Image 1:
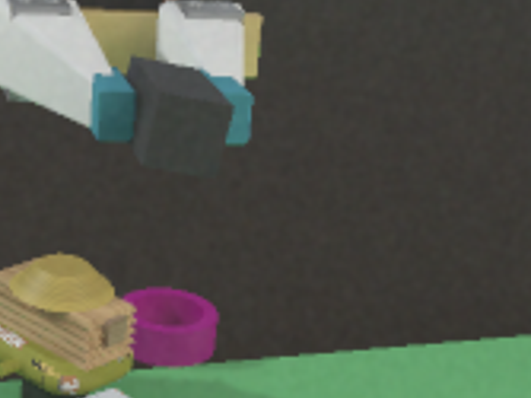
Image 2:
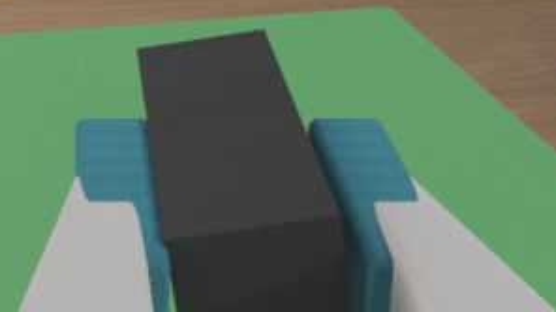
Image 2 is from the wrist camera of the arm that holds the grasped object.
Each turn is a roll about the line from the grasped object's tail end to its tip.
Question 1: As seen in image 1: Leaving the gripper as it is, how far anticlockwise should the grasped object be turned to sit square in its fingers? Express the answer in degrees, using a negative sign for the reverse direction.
+10

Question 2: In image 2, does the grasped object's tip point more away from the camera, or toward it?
away

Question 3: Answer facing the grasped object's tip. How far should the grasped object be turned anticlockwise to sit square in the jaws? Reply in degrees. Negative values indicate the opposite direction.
+10

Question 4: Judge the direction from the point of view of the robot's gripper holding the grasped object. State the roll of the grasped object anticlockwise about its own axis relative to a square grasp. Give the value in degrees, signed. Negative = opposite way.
+10

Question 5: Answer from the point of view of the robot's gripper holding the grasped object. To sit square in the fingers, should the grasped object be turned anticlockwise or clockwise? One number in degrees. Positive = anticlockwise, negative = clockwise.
-10
